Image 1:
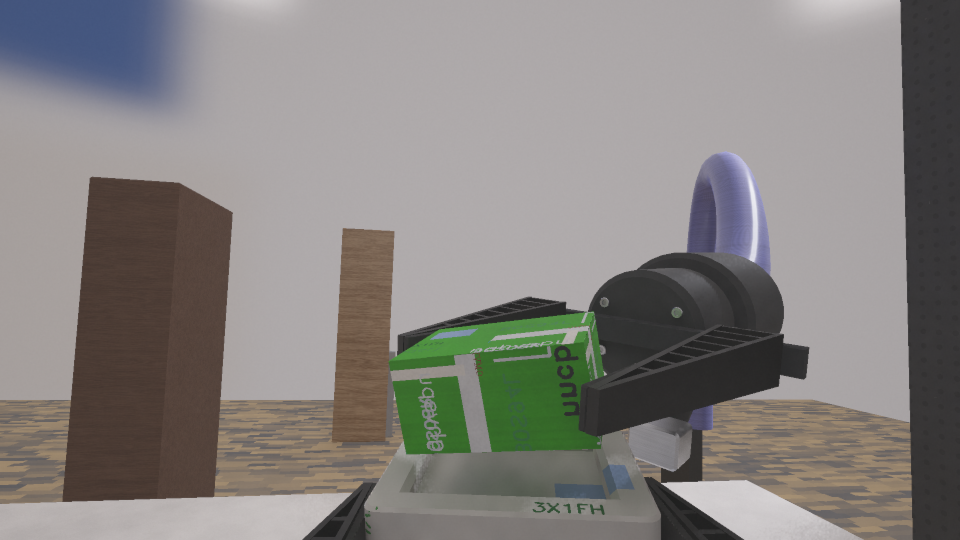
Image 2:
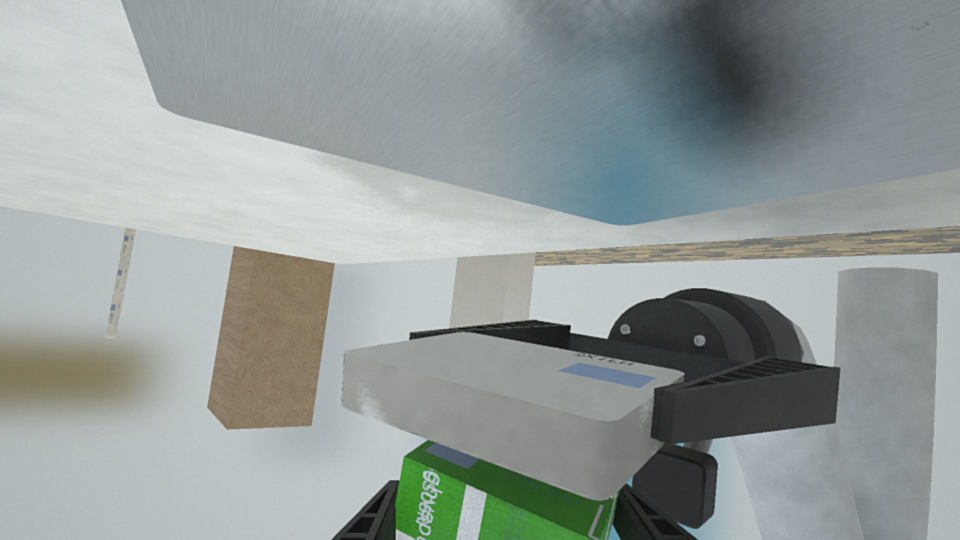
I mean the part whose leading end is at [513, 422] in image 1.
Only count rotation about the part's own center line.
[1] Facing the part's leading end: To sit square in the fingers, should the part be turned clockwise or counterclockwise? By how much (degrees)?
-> Counterclockwise, 25°
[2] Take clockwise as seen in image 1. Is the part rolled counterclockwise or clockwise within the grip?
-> Counterclockwise
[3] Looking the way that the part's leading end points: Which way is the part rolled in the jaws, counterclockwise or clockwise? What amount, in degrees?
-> Counterclockwise, 25°
